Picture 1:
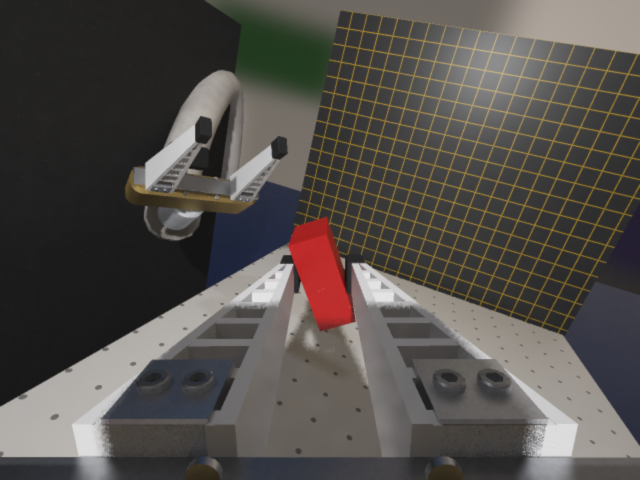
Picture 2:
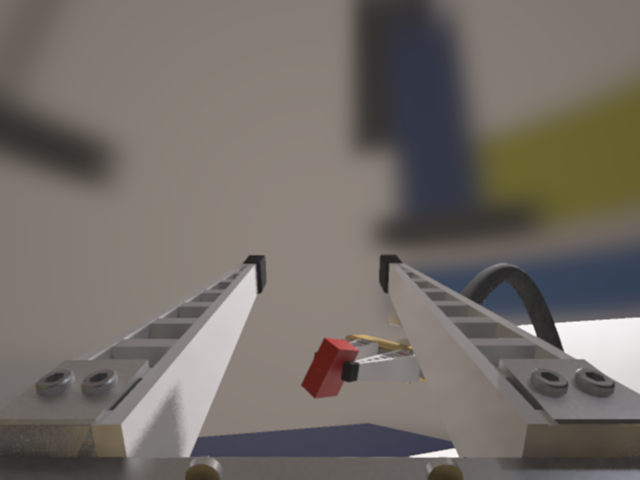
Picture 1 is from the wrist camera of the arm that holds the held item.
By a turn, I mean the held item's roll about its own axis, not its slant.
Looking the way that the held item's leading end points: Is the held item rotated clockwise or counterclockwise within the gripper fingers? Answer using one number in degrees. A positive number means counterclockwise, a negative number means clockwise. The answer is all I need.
18
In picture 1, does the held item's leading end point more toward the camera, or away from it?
Away
